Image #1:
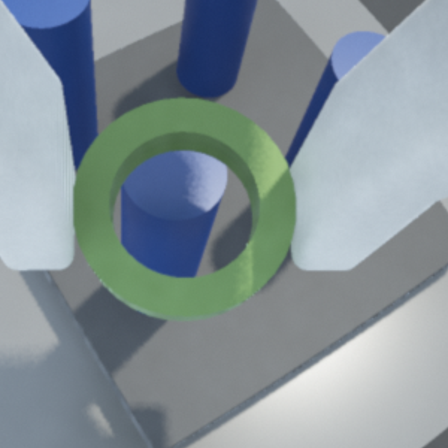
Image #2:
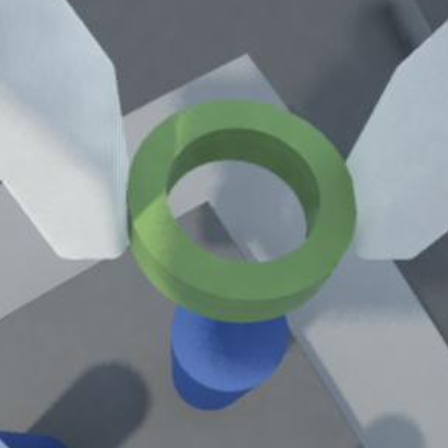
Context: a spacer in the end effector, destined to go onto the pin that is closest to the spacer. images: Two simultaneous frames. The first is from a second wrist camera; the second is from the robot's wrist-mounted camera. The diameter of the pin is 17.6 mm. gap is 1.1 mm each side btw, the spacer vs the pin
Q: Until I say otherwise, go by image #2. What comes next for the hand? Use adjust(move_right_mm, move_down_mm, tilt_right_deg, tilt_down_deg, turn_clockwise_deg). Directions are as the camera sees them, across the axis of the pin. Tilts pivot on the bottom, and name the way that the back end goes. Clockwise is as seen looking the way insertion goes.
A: adjust(-0.1, 13.4, -4, 10, 0)

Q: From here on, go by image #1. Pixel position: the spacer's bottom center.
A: (183, 216)

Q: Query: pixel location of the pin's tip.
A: (174, 171)

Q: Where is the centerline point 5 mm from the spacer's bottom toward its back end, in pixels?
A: (184, 208)

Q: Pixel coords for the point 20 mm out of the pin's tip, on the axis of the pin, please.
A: (184, 106)

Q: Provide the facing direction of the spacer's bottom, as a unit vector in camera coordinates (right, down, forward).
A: [0.06, 0.13, 0.99]

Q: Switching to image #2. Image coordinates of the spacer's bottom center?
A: (235, 221)

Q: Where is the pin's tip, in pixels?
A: (229, 332)

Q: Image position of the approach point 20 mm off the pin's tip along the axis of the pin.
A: (242, 306)

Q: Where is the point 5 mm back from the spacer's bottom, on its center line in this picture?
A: (240, 203)

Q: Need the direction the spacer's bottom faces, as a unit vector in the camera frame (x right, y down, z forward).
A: [-0.06, 0.40, 0.91]

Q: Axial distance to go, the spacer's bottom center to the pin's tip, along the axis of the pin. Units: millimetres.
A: 12.1 mm

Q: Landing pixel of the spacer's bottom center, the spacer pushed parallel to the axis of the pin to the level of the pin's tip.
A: (228, 245)

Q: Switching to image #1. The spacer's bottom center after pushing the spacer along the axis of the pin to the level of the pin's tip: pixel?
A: (176, 247)

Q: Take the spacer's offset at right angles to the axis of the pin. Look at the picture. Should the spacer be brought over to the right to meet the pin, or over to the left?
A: left
